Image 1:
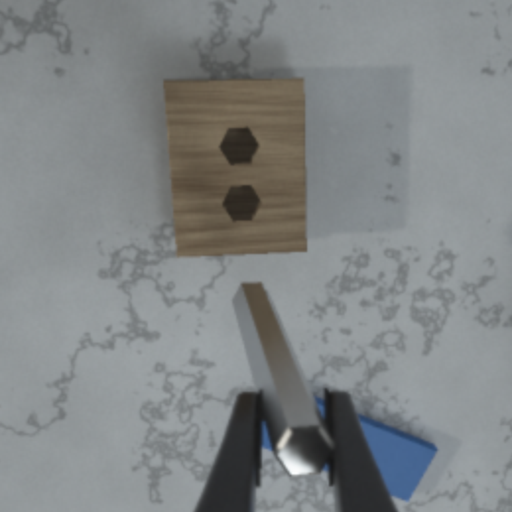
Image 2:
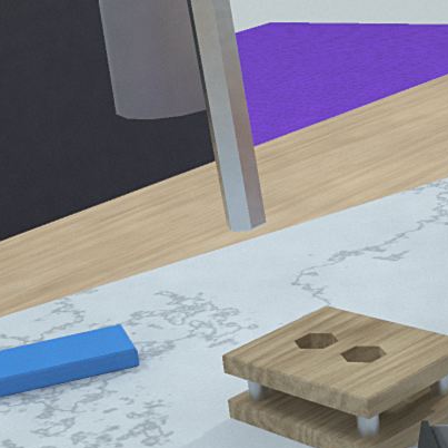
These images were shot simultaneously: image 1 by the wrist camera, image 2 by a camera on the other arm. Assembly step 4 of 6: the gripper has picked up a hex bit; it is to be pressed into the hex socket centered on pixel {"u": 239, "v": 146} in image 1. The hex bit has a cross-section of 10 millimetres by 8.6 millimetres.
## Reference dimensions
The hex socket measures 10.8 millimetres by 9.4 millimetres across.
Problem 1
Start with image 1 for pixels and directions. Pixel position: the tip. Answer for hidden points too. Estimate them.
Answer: x=251, y=298
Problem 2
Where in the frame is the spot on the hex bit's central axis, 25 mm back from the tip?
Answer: x=263, y=333
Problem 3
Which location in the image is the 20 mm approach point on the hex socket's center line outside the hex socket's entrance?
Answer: x=244, y=152
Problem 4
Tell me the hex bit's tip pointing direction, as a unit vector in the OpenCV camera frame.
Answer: [-0.17, -0.39, 0.90]
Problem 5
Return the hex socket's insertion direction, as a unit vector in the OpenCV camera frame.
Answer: [-0.14, -0.35, 0.93]
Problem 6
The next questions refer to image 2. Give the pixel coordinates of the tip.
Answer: x=246, y=226
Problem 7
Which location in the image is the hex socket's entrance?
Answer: x=363, y=354
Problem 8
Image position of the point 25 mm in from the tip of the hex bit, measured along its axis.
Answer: x=229, y=123
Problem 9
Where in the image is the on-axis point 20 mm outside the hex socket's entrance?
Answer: x=356, y=271
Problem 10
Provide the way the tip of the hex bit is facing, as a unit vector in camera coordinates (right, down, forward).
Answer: [0.20, 0.90, 0.39]
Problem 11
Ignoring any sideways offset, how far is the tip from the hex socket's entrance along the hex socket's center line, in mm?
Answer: 25.6 mm
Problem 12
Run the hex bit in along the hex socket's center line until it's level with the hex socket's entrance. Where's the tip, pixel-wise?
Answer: x=258, y=325
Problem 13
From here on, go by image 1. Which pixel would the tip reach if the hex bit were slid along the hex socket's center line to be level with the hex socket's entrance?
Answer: x=244, y=274
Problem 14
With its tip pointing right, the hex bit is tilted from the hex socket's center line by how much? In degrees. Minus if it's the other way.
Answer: -1.7
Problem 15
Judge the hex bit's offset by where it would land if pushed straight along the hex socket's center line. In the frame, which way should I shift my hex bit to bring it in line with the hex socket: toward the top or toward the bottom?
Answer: top
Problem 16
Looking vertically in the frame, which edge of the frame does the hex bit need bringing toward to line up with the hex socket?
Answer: The top edge
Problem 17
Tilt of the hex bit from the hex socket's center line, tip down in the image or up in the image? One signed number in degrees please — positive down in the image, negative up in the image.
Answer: -2.6
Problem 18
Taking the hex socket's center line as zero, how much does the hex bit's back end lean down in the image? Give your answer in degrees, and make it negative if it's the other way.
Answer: 2.6
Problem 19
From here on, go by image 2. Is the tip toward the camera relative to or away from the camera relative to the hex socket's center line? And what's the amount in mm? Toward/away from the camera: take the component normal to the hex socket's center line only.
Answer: 24.8 mm away
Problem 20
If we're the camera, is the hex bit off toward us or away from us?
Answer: away from us
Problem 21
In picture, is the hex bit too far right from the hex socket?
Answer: No
